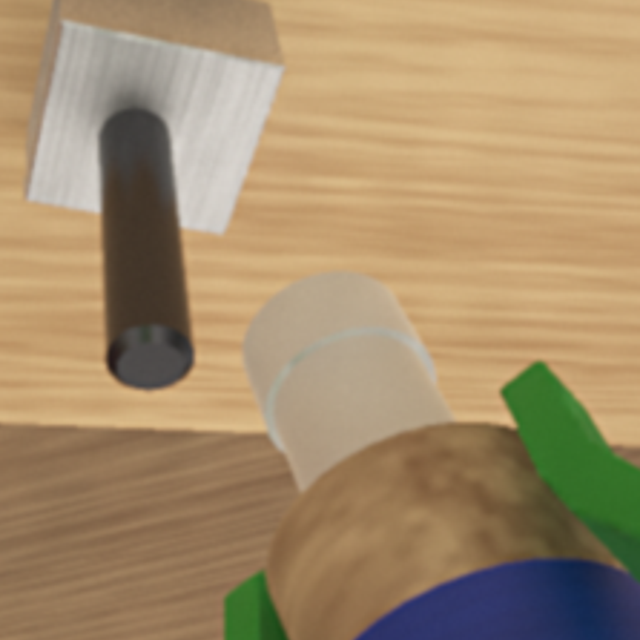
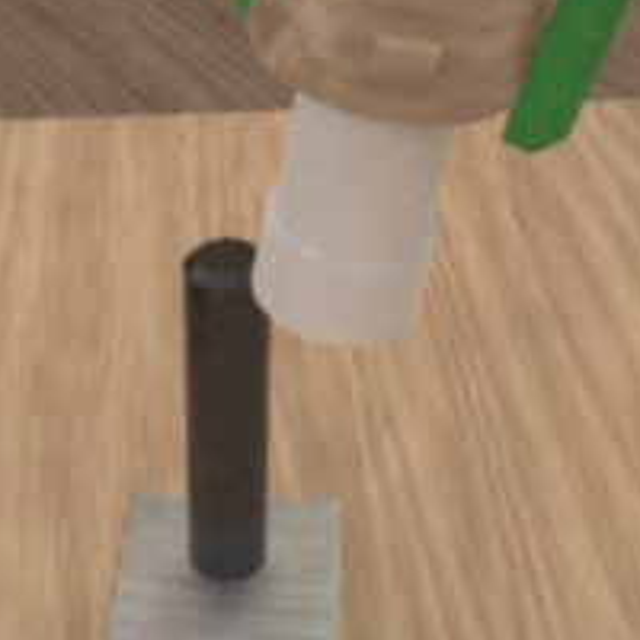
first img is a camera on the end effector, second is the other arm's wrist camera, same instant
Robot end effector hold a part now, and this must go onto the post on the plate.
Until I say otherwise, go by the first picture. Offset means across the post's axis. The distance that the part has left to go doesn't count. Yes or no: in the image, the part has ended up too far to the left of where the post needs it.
No

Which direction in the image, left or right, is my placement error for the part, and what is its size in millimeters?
Right, 21.5 mm

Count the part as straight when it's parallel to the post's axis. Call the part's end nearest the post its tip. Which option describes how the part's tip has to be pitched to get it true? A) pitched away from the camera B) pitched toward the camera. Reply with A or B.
B

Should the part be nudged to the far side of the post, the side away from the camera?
Yes

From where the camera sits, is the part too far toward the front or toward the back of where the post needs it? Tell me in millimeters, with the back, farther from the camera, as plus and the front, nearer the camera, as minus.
-6.1 mm

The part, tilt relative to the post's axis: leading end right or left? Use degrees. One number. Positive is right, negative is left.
-8

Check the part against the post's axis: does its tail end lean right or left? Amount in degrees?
8° right
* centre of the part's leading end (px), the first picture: (321, 340)
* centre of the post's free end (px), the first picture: (150, 367)
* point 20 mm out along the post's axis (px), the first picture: (159, 485)
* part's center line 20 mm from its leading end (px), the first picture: (374, 449)
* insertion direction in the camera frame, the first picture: [-0.05, -0.74, 0.67]
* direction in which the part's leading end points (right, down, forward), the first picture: [-0.16, -0.65, 0.74]
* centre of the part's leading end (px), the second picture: (334, 293)
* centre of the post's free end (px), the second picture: (227, 255)
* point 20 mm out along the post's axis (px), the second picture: (227, 117)
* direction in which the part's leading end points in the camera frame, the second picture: [-0.13, 0.77, 0.63]
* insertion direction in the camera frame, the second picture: [0.01, 0.83, 0.56]
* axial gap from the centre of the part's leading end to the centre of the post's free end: 6.1 mm
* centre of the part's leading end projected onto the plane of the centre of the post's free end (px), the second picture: (332, 335)
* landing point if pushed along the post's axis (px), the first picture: (314, 306)

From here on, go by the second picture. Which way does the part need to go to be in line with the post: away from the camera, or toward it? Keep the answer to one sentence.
It needs to go away from the camera.

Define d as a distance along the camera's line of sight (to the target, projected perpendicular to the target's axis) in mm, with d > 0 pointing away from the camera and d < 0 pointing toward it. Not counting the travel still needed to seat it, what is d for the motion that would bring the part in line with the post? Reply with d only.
17.8
